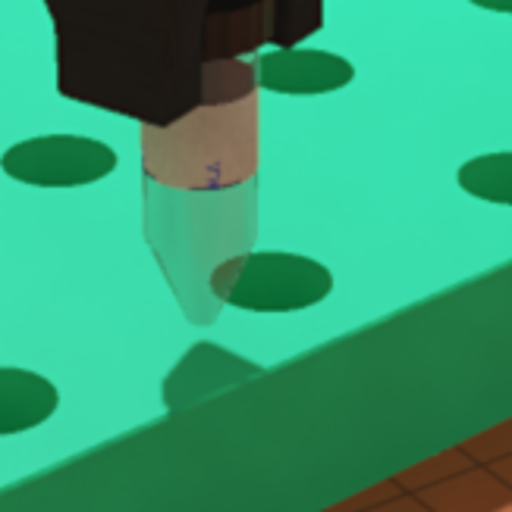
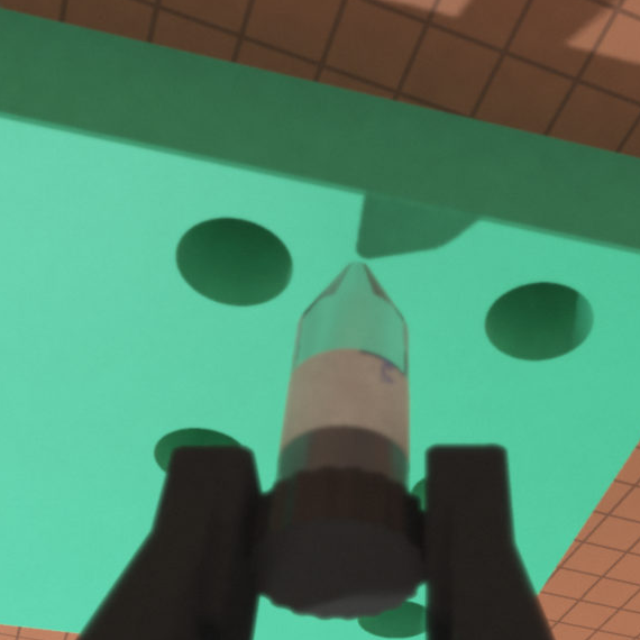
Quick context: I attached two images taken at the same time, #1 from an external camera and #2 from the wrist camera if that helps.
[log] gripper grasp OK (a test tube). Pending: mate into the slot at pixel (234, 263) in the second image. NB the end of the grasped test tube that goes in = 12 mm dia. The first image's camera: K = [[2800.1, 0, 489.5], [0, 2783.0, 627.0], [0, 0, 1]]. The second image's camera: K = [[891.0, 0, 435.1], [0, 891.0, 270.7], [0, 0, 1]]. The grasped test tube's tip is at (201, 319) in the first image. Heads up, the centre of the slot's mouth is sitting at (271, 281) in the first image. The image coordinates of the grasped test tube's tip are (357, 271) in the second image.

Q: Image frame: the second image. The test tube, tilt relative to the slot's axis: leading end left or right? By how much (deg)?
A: 0°
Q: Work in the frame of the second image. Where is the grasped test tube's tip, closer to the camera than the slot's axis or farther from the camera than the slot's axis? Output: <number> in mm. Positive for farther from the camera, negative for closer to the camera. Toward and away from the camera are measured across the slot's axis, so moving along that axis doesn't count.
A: -4.1
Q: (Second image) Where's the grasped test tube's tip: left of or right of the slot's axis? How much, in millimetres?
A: 14.2 mm right
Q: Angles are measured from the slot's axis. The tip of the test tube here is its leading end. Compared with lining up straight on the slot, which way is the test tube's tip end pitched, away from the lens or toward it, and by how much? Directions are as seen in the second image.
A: Away from the lens, 2°
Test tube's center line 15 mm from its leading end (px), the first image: (200, 197)
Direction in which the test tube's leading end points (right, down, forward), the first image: [-0.06, 0.79, 0.61]
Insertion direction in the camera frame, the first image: [-0.04, 0.80, 0.60]
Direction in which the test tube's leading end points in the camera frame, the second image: [-0.02, -0.63, 0.78]
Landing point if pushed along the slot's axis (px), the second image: (358, 257)
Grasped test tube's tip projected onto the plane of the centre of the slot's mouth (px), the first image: (201, 339)
